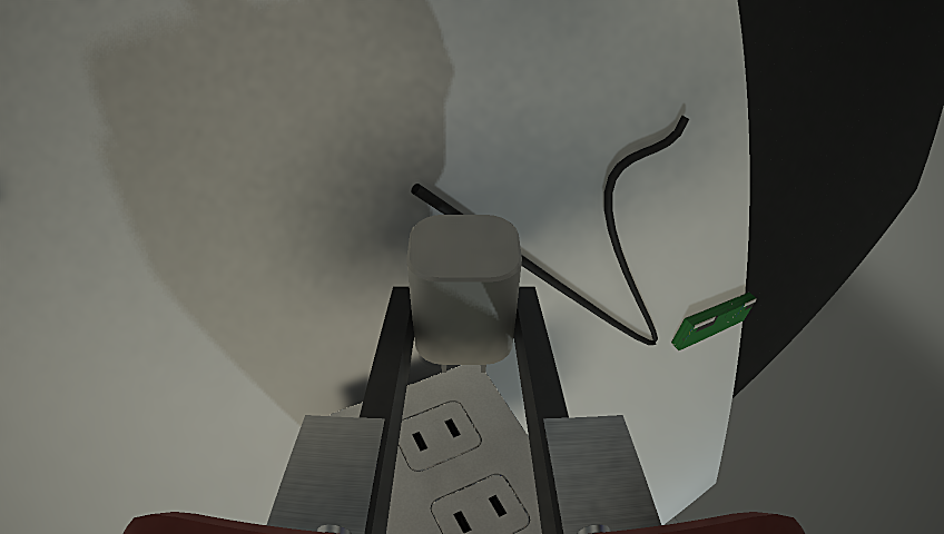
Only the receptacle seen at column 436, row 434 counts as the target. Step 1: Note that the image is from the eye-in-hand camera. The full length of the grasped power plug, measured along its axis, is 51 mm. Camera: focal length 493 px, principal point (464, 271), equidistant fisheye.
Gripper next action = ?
Turn the grasped power plug 26.4° counterclockwise, as seen from its rear end. Move the grasped power plug 10.4 mm left and 11.2 mm to the near side. Then push it straight in.
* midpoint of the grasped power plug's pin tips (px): (463, 365)
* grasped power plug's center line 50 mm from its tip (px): (464, 245)
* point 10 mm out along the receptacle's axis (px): (435, 420)
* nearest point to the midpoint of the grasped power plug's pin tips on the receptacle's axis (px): (432, 395)
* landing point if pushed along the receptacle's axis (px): (463, 407)
